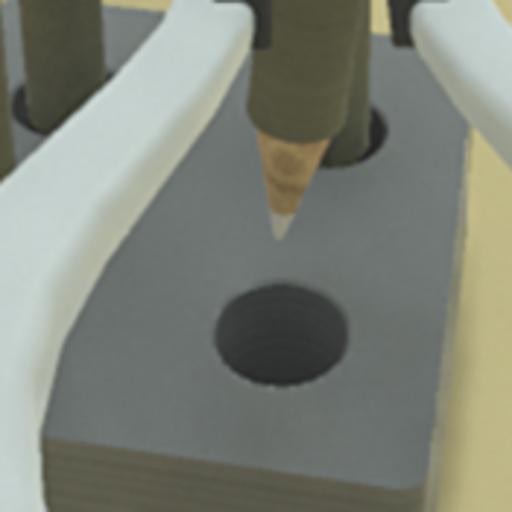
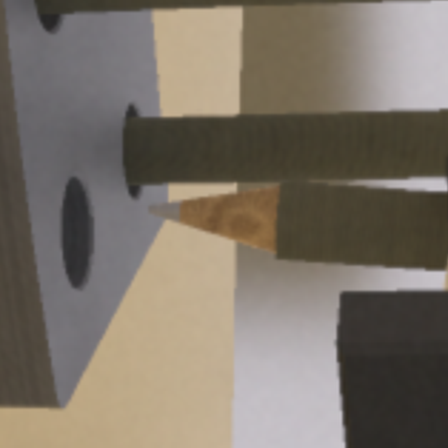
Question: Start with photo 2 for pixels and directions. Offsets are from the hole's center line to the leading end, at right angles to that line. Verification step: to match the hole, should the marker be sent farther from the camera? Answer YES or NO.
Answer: NO
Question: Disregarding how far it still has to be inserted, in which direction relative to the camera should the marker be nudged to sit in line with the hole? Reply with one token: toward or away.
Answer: toward
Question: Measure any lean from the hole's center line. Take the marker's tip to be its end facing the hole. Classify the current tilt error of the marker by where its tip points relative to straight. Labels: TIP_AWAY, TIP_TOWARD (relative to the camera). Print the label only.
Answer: TIP_TOWARD
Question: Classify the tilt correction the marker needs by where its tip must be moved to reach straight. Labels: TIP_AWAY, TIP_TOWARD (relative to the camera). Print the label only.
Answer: TIP_AWAY
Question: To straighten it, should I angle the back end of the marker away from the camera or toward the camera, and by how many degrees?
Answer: Toward the camera, 3 degrees
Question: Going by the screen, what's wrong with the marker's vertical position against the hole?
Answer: It's high
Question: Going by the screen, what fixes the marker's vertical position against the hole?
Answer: Bring it lower
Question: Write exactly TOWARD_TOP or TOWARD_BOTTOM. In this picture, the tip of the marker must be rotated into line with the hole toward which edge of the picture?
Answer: TOWARD_BOTTOM
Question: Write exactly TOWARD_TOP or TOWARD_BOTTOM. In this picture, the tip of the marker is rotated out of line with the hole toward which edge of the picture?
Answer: TOWARD_TOP
